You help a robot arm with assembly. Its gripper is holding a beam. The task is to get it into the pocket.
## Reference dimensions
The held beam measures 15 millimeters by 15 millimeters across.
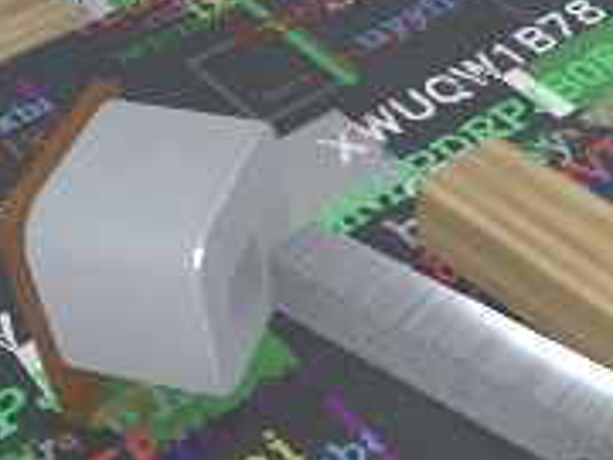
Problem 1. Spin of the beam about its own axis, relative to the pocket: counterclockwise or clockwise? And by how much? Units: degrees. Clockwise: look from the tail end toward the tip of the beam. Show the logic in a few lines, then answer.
Across its tip, its midline runs from [270, 282] to [316, 244]
Matched to the pocket, that would run from [270, 285] to [316, 241]
So it's rolled about 6° clockwise
Answer: clockwise, 6 deg
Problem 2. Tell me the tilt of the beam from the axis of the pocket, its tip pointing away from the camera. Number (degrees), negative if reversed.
13
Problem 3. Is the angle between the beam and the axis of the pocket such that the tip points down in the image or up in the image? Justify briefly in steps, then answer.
Tip at [293, 262]
50 mm back along its center line: [495, 371]
If it were straight, that would be at [529, 303]
The difference has a component of 71.2 px down in the image
At about 5.17 px/mm, that's 71.2 / 5.17 = 13.8 mm
Its tail end leans asin(13.8 / 50) = 16° that way, so its tip points up in the image
Answer: up
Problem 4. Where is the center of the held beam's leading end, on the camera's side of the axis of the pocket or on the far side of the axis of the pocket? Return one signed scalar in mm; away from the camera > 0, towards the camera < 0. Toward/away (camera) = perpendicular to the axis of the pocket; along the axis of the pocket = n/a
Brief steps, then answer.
Tip at [293, 262], pocket at [245, 284]
Gap along the axis ≈ 8.2 mm
Pushed straight in, it lands at [256, 256]
Its miss has a component of 5.7 px away from the camera
Scale that way ≈ 1.56 px/mm
Offset = 5.7 / 1.56 = 3.7 mm
Answer: 3.7
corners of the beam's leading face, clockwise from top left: [268, 255], [315, 217], [316, 270], [271, 308]
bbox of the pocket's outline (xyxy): [226, 231, 263, 339]
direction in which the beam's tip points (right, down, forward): [-0.81, -0.37, 0.46]
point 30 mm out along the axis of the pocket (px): [384, 309]
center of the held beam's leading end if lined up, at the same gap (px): [283, 291]
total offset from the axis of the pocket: 7.2 mm
